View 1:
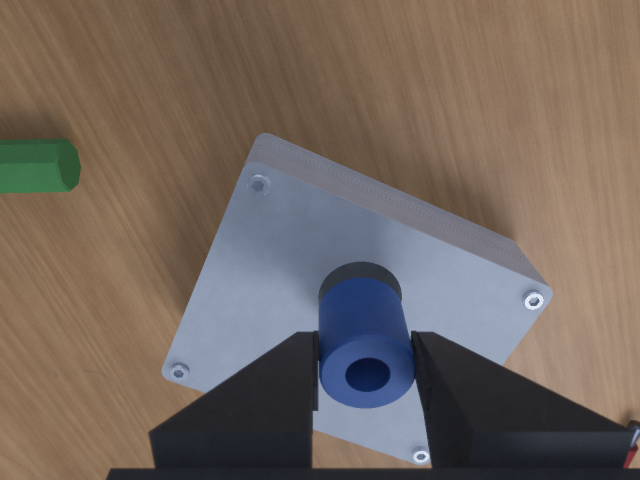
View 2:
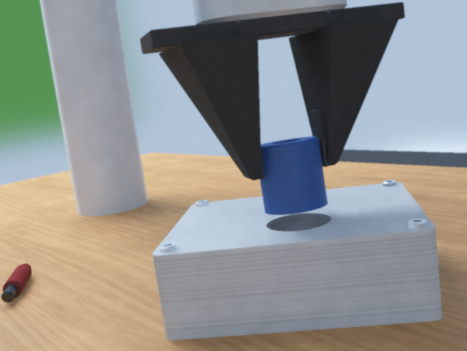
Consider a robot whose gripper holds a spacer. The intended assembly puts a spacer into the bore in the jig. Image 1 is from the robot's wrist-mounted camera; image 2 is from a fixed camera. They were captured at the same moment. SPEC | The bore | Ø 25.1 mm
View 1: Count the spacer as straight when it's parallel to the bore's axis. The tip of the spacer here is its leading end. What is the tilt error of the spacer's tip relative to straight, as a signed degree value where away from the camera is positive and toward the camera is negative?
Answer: -3°
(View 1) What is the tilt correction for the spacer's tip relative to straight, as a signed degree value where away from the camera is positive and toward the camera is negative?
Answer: +3°
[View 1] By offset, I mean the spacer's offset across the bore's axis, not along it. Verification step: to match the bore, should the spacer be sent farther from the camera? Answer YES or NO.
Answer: NO
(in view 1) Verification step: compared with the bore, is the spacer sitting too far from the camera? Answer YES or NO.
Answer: YES
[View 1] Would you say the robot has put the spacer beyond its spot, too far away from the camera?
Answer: Yes
